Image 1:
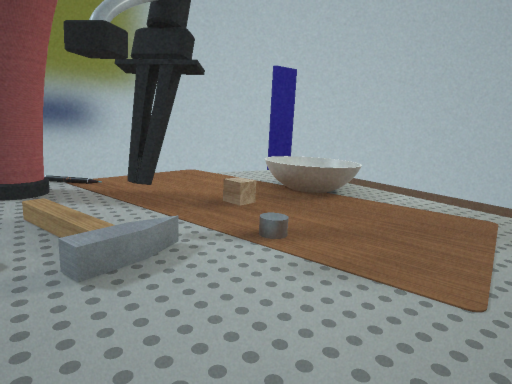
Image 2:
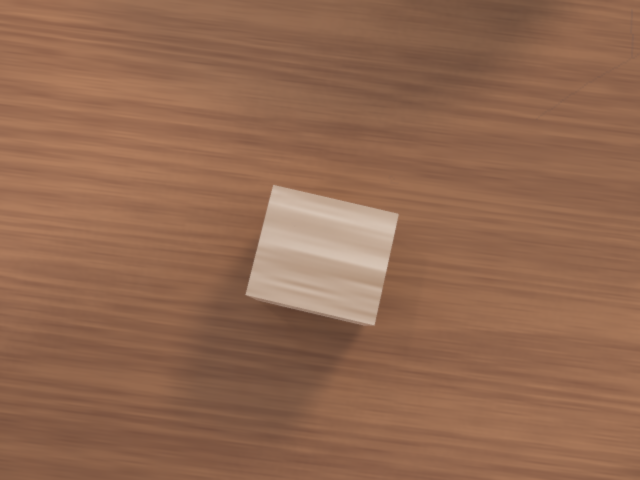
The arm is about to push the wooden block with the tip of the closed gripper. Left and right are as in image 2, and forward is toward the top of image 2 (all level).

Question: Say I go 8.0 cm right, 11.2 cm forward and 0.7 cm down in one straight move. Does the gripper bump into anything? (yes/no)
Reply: no
